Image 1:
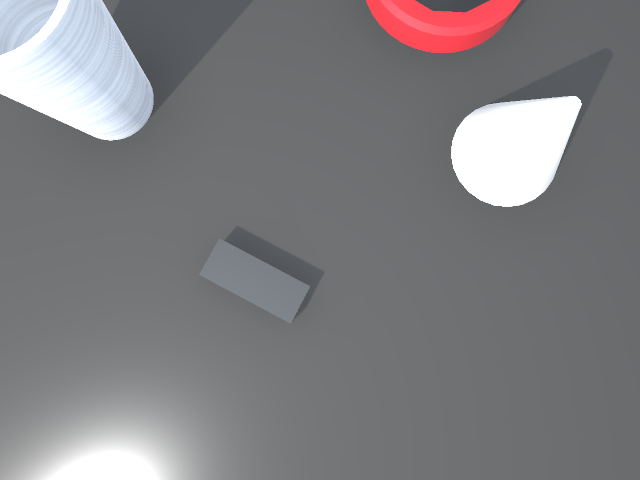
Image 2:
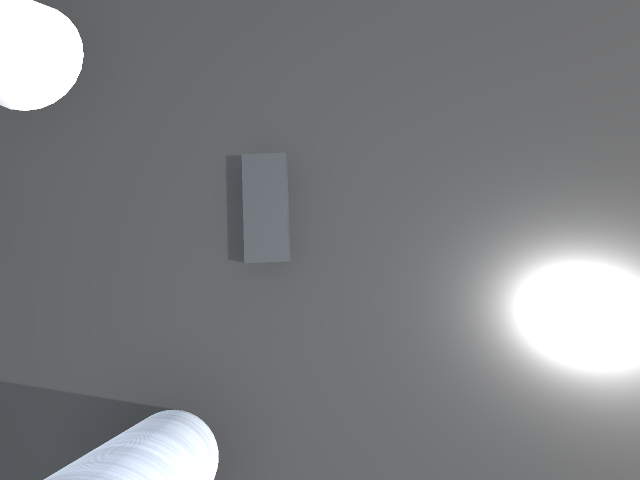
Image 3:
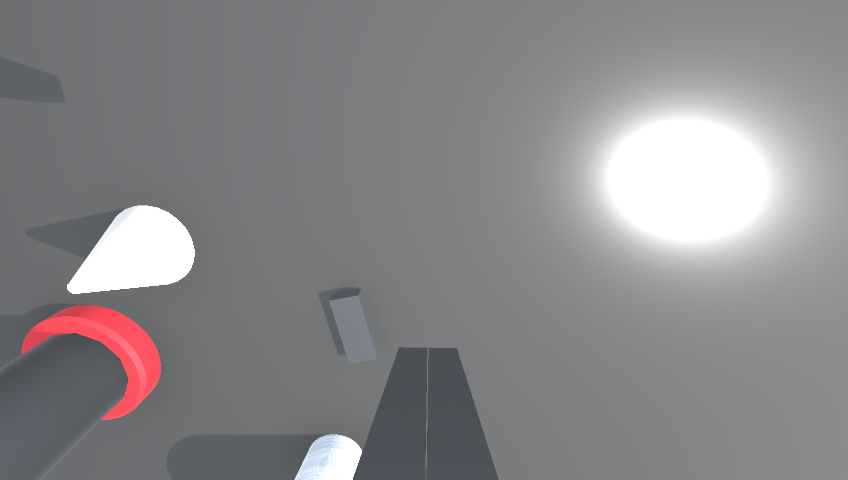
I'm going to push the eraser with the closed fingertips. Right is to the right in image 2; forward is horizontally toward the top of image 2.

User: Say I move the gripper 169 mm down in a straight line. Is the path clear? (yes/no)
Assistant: yes
